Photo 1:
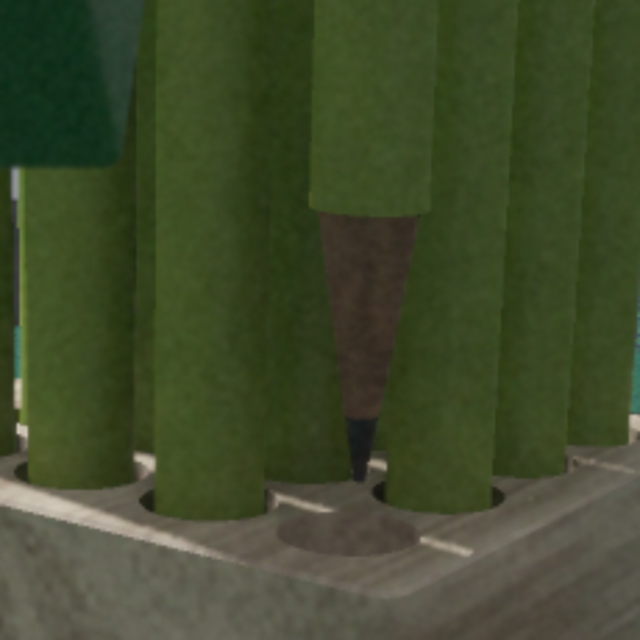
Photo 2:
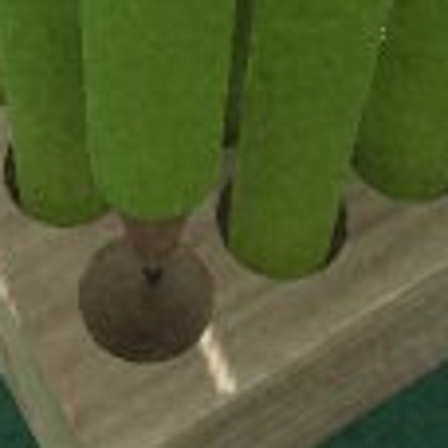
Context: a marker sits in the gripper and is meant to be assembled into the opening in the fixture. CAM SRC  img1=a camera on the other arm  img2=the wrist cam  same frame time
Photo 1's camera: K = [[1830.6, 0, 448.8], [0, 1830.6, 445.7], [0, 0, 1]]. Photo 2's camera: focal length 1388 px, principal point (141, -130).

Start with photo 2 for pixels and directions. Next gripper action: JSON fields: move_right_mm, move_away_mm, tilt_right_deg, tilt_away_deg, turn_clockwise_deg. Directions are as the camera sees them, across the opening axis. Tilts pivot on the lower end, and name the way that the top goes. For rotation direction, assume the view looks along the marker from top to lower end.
{"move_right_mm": -0.8, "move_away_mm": 0.8, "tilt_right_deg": 0, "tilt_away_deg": 0, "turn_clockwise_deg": 0}
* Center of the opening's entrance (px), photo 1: (348, 533)
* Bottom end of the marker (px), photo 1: (359, 481)
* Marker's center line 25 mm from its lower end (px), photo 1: (366, 283)
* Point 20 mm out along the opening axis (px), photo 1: (353, 378)
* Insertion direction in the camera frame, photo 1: [-0.05, 0.96, 0.26]
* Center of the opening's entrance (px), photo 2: (146, 296)
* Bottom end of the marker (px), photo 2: (153, 281)
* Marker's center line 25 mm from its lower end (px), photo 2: (154, 195)
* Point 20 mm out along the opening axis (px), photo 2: (147, 232)
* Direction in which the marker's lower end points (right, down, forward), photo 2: [0.00, 0.63, 0.78]
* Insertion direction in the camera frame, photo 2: [0.00, 0.63, 0.78]
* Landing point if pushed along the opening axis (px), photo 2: (152, 302)
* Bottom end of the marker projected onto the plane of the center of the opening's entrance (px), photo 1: (357, 534)
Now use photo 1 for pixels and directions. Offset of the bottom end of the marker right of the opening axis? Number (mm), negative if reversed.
1.1
